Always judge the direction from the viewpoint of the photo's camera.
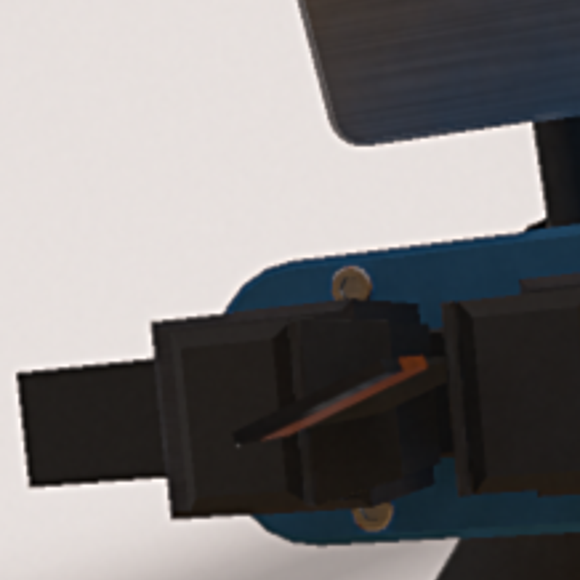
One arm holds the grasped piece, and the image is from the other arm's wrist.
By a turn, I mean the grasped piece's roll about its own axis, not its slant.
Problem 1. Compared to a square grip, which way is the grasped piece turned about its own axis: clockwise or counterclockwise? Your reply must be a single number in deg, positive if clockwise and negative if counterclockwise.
-20

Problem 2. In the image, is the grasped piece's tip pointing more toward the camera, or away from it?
Toward
